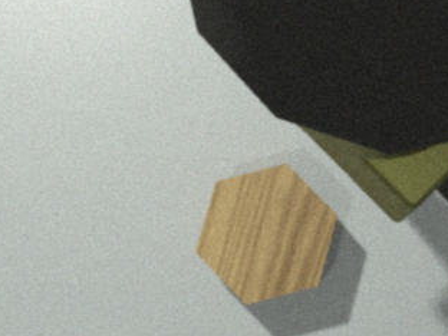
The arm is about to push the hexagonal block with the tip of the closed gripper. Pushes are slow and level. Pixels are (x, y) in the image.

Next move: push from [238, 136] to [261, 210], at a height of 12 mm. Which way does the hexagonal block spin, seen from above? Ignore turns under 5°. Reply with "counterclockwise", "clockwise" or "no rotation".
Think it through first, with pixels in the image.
In the image, it goes mostly down.
The center of mass is at [268, 234].
The push's line passes through the center of mass.
Pushing down, through the center of mass, slides it with almost no turn.
Answer: no rotation
